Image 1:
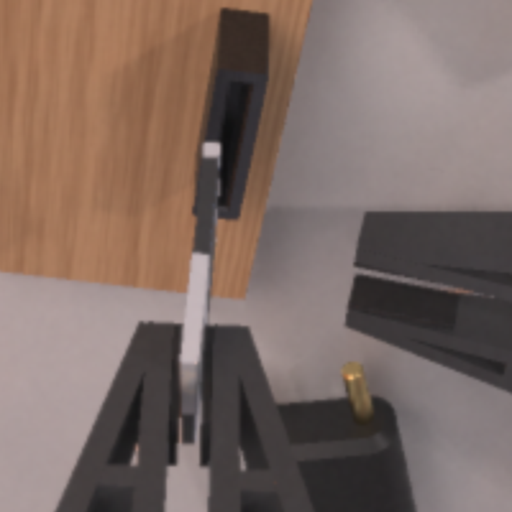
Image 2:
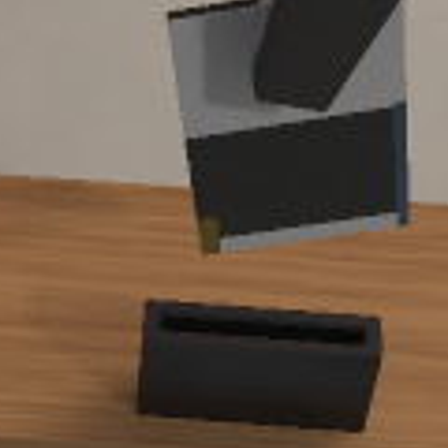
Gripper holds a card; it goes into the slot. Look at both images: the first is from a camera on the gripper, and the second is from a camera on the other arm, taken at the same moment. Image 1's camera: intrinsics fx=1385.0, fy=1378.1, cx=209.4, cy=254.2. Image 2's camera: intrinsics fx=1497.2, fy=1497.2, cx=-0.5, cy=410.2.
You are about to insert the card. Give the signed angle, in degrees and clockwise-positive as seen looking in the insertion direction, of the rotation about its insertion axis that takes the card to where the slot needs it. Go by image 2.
+6°

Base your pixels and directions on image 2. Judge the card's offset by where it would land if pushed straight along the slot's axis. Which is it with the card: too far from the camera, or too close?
Too far from the camera, 2.9 mm.

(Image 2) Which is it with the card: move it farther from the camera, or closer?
Move it closer to the camera, 2.9 mm.

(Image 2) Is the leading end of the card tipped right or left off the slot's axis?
right

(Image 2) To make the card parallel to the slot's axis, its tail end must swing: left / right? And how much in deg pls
right, 12°

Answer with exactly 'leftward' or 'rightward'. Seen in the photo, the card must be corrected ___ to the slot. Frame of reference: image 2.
leftward

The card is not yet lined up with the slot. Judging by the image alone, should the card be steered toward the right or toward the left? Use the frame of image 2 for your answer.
Toward the left
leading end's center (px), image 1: [210, 193]
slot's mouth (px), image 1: [228, 149]
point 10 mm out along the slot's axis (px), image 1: [226, 197]
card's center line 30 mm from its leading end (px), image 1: [190, 391]
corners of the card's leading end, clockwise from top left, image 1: [204, 141], [220, 142], [216, 241], [201, 239]
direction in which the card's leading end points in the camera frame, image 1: [0.09, -0.85, 0.52]
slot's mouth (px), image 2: [261, 327]
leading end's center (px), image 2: [303, 236]
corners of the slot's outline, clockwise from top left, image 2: [162, 312], [362, 327], [363, 343], [161, 327]
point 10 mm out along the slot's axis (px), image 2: [271, 267]
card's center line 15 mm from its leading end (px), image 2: [294, 131]
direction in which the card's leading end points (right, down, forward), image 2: [0.21, 0.69, 0.69]
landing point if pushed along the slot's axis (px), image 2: [288, 315]
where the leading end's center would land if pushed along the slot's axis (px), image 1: [214, 130]

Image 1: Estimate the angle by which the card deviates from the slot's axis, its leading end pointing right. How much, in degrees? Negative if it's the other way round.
2

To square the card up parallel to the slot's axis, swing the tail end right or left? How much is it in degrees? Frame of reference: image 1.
right, 2°
